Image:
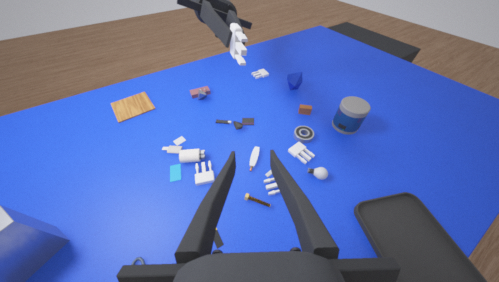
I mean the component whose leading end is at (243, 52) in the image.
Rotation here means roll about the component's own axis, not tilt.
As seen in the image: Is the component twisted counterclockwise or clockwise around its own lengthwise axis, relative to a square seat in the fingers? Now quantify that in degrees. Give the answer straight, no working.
counterclockwise, 16°

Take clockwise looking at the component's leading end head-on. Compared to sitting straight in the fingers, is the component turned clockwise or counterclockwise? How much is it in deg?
counterclockwise, 16°

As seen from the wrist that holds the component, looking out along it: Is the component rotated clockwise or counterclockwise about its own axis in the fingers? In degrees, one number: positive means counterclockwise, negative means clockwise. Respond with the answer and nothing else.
-16

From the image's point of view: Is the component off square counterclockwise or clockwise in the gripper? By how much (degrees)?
counterclockwise, 16°
